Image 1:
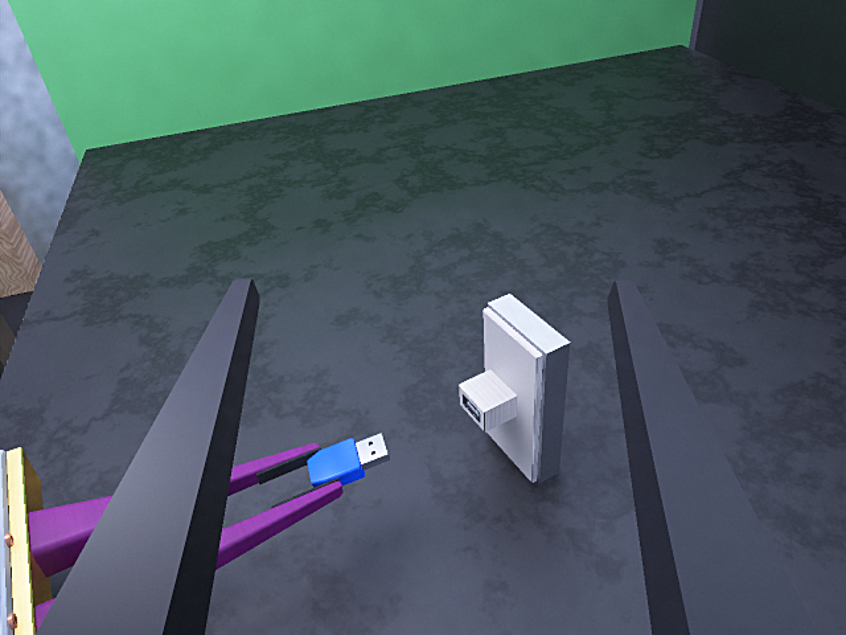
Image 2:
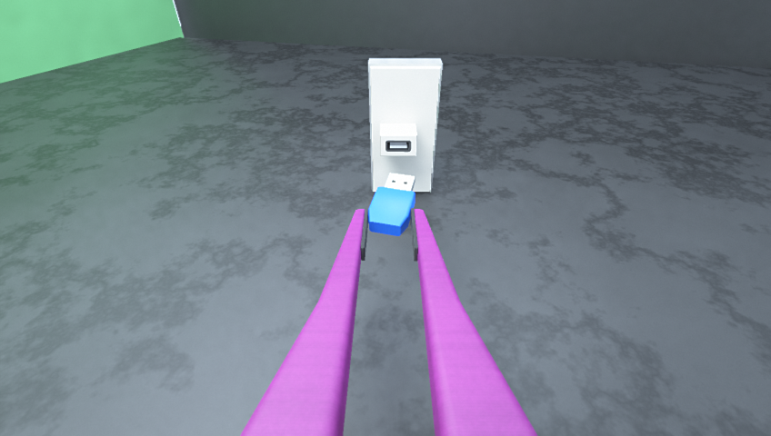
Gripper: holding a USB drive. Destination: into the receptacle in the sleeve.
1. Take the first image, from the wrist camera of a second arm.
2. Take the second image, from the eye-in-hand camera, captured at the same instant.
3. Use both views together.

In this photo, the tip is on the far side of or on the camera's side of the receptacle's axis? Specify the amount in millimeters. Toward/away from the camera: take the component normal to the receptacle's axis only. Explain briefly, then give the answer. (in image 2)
Image 2: tip at (402, 178), receptacle at (398, 146)
Image 1: tip at (386, 446), receptacle at (471, 408)
Let g be the gap along the axis, d the offset away from image 2's camera, and s the offset to the right in image 2
s ≈ 1.2 mm
In image 2 it looks 14.7 mm out along the axis: 0.42 g + 0.91 d - 0.01 s = 14.7
In image 1 it looks 39.0 mm out along the axis: 0.93 g + 0.26 d - 0.24 s = 39.0
Solving: g = 43.3 mm, d = -3.8 mm
Final answer: 3.8 mm to the camera's side
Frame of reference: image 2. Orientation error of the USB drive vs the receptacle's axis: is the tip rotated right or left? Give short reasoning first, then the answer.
Tip at (402, 178)
30 mm back along its center line: (386, 223)
If it were straight, that would be at (404, 215)
The difference has a component of 18.3 px left
At about 2.49 px/mm, that's 18.3 / 2.49 = 7.3 mm
Its back end leans asin(7.3 / 30) = 14° that way, so its tip points right
Final answer: right
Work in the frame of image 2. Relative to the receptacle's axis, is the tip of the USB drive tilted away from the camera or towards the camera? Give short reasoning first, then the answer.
Tip at (402, 178)
30 mm back along its center line: (386, 223)
If it were straight, that would be at (404, 215)
The difference has a component of 8.8 px away from the camera
At about 2.01 px/mm, that's 8.8 / 2.01 = 4.4 mm
Its back end leans asin(4.4 / 30) = 8° that way, so its tip points towards the camera
Final answer: towards
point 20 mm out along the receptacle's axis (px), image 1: (432, 427)
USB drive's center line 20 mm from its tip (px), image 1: (341, 463)
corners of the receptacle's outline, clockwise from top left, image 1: (463, 396), (478, 413), (479, 420), (464, 403)
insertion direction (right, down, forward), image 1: [0.86, -0.36, 0.35]
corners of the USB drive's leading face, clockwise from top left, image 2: (389, 172), (415, 176), (414, 183), (389, 180)
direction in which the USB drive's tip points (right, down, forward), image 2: [0.25, -0.69, 0.68]
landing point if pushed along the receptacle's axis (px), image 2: (400, 140)
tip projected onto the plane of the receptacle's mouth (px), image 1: (472, 404)
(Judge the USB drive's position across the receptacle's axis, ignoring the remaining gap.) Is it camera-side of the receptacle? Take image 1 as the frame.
Yes.
